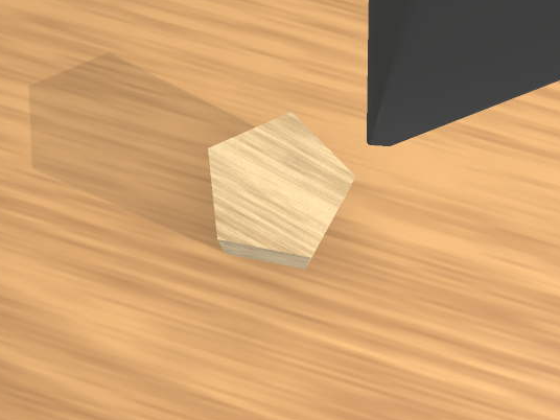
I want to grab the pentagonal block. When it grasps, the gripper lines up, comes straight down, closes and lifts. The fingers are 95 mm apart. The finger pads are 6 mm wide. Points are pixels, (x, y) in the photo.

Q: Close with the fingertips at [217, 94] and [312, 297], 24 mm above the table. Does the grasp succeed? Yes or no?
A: Yes
